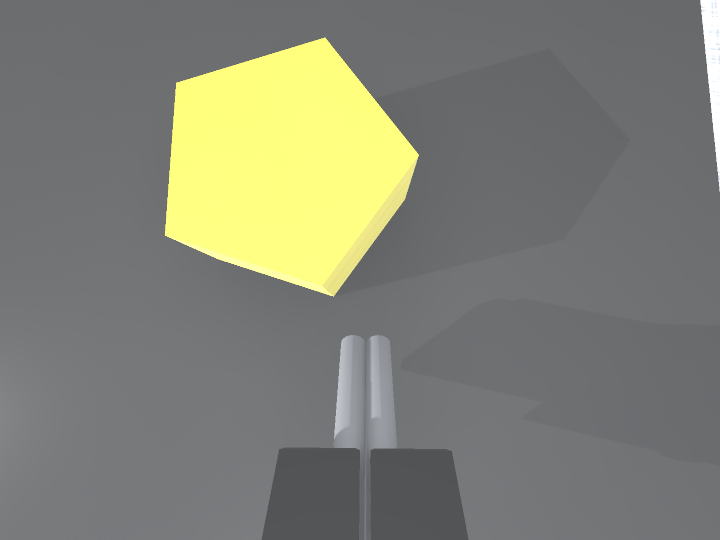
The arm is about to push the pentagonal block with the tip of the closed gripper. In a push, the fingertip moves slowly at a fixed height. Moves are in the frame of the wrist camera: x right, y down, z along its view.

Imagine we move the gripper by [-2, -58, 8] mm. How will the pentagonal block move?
It slides, and turns counterclockwise by about 25° (seen from above).

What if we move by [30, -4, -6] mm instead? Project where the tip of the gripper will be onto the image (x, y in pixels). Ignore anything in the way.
[463, 349]
